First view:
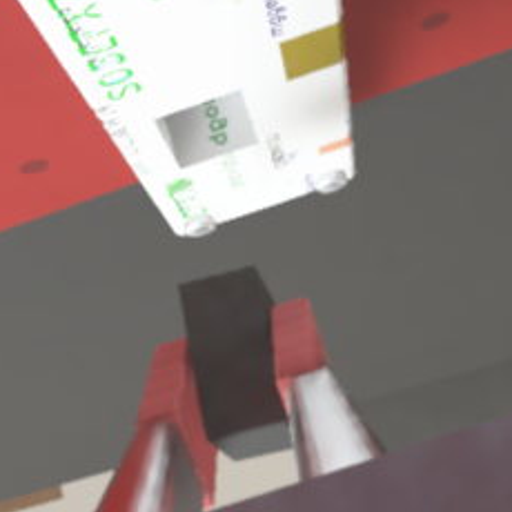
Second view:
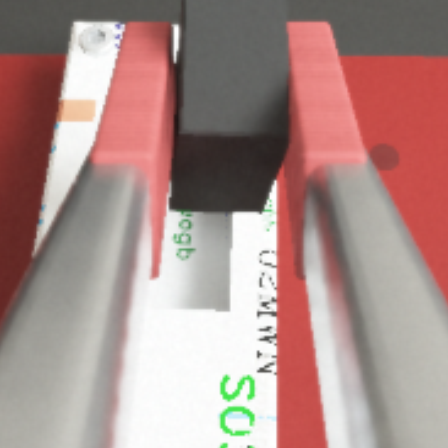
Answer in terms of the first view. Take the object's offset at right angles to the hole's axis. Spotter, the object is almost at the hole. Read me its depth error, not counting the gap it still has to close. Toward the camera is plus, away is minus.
-3.5 mm
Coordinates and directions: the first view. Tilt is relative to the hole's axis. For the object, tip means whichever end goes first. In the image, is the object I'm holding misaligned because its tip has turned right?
Yes
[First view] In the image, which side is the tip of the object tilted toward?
Right
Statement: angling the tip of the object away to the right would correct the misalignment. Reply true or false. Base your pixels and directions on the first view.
false
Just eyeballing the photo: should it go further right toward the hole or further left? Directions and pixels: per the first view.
It should go further right.
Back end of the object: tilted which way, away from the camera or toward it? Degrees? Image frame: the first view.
Toward the camera, 5°
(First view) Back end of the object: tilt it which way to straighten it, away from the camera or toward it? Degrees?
Away from the camera, 5°
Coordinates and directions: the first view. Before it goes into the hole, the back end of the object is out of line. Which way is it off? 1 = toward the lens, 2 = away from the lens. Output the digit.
1
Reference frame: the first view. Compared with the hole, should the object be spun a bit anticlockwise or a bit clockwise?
clockwise
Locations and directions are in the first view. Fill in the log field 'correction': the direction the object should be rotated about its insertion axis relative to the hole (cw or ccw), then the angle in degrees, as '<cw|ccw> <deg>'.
cw 2
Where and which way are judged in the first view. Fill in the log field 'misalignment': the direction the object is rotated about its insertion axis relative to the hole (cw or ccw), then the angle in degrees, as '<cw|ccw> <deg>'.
ccw 2
